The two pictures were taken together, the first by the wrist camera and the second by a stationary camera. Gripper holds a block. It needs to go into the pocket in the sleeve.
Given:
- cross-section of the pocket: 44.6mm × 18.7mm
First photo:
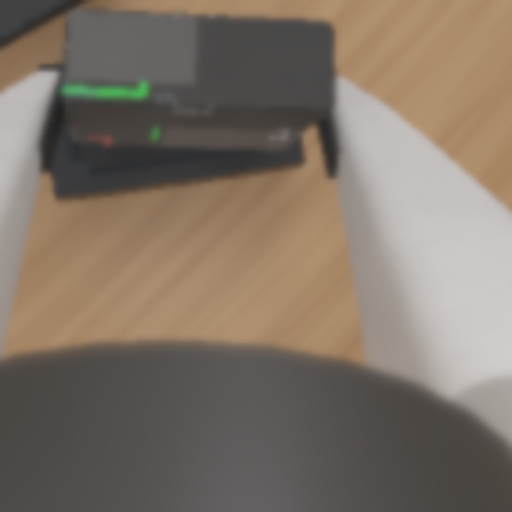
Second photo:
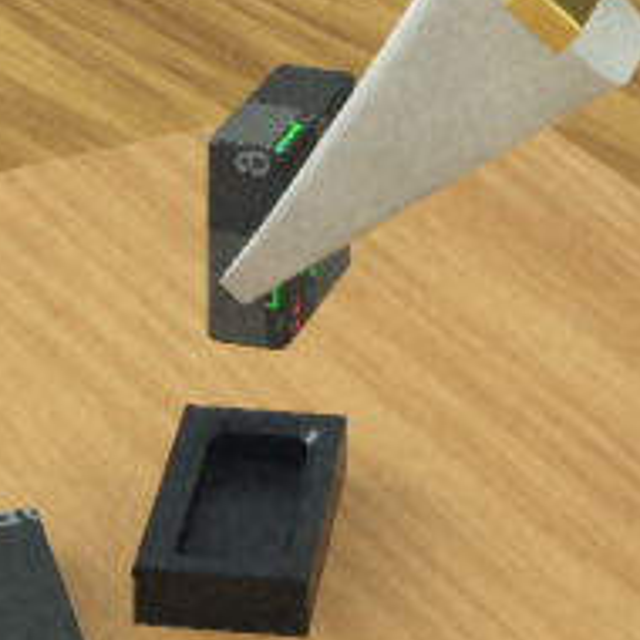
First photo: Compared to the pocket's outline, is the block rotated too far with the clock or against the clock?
with
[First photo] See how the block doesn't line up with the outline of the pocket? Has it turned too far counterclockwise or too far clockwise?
clockwise
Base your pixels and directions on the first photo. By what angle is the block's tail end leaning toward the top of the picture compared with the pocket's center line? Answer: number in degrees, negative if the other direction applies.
0
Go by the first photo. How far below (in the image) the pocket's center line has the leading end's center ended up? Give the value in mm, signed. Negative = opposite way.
+6.0
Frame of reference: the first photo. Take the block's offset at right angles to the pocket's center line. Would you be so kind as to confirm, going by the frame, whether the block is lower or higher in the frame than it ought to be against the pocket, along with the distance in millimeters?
Lower, 6.0 mm
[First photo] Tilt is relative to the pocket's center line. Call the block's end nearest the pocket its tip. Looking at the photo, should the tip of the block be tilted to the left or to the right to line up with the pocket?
To the right.
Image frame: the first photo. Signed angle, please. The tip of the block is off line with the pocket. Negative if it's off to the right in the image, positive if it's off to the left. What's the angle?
5°
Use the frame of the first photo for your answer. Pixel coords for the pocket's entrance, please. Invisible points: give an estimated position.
[170, 113]
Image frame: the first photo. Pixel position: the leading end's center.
[181, 108]
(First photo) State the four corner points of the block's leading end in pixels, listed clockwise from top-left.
[76, 69], [286, 77], [287, 147], [72, 139]
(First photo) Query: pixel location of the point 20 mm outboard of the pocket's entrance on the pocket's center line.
[169, 95]
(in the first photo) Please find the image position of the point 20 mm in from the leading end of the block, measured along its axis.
[191, 84]
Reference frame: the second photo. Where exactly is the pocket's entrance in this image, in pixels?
[243, 487]
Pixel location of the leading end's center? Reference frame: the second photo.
[280, 302]
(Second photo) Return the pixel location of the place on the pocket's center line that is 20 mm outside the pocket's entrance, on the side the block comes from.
[243, 390]
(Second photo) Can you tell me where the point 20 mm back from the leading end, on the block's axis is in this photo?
[282, 194]
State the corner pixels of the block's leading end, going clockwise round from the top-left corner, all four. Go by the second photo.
[277, 255], [348, 265], [283, 351], [207, 340]
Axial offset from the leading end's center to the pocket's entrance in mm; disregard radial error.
37.5 mm
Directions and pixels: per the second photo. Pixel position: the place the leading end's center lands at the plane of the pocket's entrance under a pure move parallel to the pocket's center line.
[279, 485]
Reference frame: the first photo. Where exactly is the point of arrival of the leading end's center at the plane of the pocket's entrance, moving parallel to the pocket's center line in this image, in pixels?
[181, 140]
